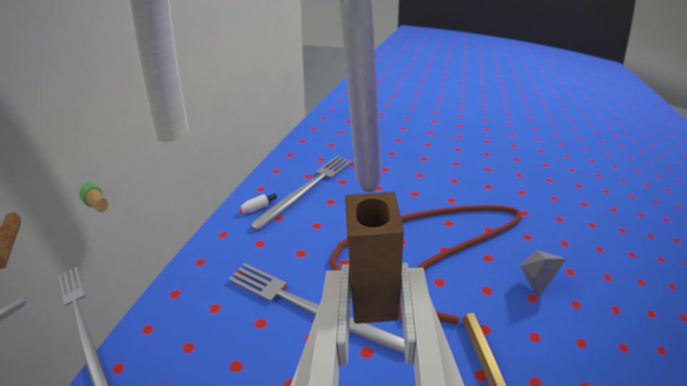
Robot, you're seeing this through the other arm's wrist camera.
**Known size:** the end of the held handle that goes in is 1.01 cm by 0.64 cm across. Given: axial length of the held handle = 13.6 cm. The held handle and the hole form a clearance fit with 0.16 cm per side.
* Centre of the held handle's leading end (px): (368, 185)
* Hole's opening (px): (372, 212)
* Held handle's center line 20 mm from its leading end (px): (364, 117)
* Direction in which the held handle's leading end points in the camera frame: [0.09, 0.78, 0.62]
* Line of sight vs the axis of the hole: 51.8 degrees
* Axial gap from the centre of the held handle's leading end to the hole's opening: 11 mm
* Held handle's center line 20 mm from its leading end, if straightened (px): (366, 115)
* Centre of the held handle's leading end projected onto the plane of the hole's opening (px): (369, 218)
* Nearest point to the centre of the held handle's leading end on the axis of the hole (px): (371, 179)

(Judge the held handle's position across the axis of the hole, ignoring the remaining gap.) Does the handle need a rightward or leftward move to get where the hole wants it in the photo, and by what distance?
Rightward, 1 mm

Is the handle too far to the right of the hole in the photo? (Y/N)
N

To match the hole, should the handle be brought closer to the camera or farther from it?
Farther

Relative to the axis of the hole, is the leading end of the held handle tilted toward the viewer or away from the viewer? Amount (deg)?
3.1 degrees away

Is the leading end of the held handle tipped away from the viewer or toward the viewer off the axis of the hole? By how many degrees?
3.1 degrees away
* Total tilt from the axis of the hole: 3.4 degrees
